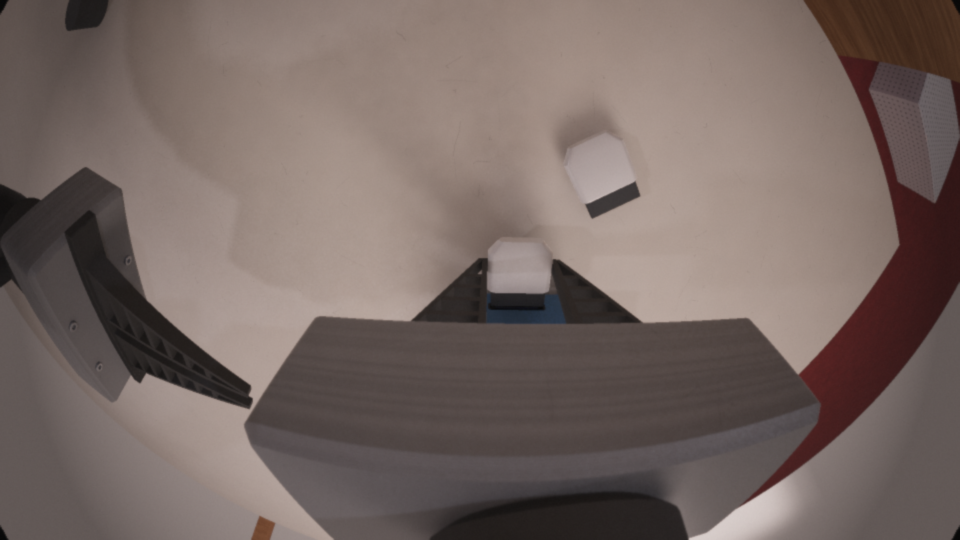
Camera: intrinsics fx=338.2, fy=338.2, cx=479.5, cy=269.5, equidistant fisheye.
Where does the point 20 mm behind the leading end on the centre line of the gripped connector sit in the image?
(519, 269)
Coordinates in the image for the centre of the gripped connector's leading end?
(517, 303)
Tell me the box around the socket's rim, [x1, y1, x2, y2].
[489, 303, 543, 309]
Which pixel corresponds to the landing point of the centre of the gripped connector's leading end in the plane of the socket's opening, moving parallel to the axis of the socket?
(516, 306)
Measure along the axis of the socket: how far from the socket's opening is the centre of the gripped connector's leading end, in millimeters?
1.5 mm
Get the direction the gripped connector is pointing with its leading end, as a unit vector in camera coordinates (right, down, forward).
[0.00, 0.86, 0.52]
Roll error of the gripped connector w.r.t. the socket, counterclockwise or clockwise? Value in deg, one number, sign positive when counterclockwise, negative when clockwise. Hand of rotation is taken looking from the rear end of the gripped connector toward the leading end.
0.0
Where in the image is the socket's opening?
(516, 306)
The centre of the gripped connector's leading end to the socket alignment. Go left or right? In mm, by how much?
0.1 mm left
